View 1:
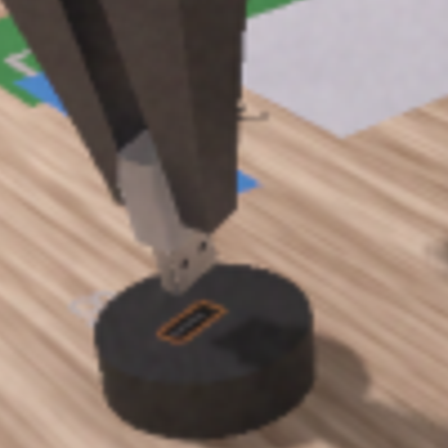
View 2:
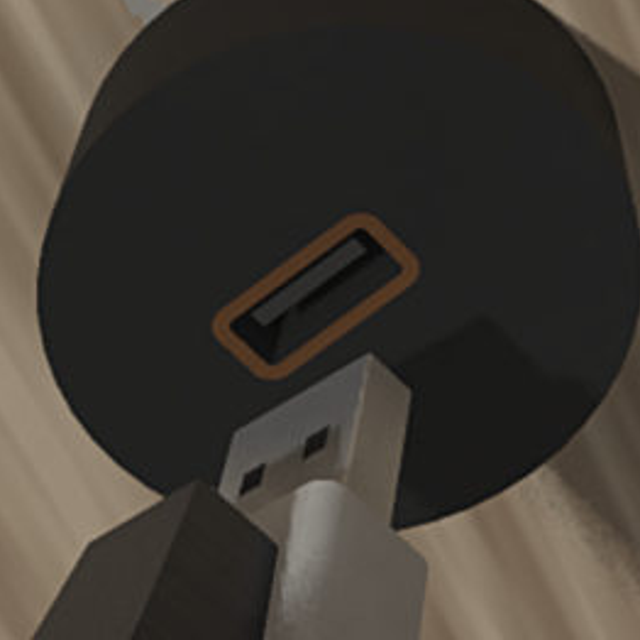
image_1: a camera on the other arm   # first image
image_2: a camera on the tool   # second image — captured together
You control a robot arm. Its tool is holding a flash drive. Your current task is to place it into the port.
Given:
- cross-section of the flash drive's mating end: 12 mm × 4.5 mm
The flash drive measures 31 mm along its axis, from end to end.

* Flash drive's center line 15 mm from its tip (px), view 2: (278, 614)

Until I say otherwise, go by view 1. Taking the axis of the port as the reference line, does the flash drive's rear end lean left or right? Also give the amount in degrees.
Left, 6°

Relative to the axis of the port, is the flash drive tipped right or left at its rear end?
Left
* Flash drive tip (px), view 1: (191, 275)
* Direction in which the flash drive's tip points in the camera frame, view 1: [0.19, 0.69, 0.70]
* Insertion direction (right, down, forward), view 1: [0.10, 0.79, 0.61]
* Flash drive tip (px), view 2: (322, 410)
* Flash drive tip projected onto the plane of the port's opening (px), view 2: (331, 305)
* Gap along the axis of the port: 0.011 m
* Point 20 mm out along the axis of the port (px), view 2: (296, 504)

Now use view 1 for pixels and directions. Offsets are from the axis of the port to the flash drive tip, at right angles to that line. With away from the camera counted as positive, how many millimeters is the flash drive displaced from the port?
-1 mm

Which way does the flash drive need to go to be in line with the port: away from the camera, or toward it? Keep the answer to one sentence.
It needs to go away from the camera.
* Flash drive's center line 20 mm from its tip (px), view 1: (168, 191)

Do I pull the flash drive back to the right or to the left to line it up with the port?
left

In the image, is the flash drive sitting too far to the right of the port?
Yes
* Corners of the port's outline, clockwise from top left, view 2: (225, 324), (361, 224), (406, 269), (272, 368)
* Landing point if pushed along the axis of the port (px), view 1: (197, 323)

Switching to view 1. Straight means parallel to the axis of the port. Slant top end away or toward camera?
away
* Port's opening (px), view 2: (316, 297)
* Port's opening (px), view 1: (191, 322)
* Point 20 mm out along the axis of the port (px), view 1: (179, 233)

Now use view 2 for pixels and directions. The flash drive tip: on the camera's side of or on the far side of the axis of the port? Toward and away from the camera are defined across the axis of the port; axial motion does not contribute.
Far side
